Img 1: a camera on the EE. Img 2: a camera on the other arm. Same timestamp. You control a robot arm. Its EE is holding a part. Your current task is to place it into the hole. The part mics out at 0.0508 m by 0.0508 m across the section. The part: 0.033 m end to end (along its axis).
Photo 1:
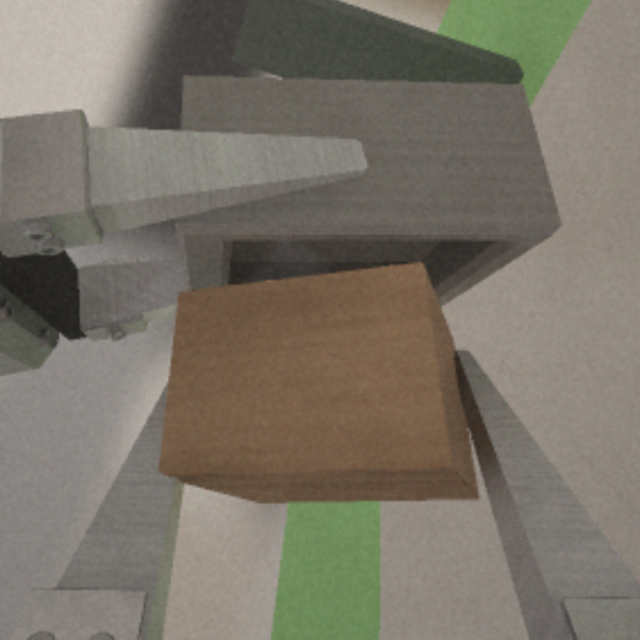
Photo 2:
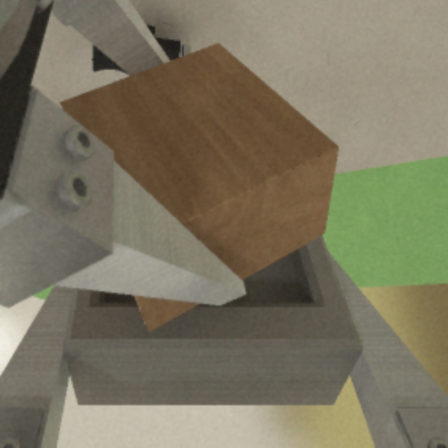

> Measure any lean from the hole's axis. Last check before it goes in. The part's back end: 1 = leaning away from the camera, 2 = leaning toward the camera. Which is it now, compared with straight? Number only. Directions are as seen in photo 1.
2
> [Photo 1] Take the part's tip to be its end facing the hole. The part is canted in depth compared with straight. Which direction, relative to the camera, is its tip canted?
Away from the camera
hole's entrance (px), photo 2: (199, 209)
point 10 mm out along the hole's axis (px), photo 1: (350, 321)
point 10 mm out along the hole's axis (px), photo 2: (200, 187)
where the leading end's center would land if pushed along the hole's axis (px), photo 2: (193, 224)
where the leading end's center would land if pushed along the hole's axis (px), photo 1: (325, 276)
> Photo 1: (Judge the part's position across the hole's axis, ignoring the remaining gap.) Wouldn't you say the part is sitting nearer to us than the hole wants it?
Yes
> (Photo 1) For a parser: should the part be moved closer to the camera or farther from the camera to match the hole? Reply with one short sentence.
It should be moved farther from the camera.
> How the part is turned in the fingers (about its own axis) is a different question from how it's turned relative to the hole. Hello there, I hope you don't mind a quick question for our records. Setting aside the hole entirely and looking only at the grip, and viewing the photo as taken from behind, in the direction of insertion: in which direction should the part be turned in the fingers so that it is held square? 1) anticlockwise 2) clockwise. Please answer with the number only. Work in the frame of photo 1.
2
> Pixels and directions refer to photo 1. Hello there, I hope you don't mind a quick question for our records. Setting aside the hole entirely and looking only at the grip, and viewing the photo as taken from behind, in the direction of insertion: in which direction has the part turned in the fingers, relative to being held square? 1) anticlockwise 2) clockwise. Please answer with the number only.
1
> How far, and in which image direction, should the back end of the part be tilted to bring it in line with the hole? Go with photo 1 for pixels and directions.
2° to the right
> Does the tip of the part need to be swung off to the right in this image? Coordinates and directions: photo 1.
No.
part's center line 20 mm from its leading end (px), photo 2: (187, 157)
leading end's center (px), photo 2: (194, 204)
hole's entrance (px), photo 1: (346, 278)
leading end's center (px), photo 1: (328, 317)
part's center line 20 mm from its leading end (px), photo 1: (331, 414)
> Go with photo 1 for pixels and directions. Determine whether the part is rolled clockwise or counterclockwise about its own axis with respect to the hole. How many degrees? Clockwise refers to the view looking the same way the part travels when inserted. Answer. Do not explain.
25° counterclockwise
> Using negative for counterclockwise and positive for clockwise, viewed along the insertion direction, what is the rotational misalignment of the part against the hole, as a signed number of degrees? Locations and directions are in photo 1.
-25°
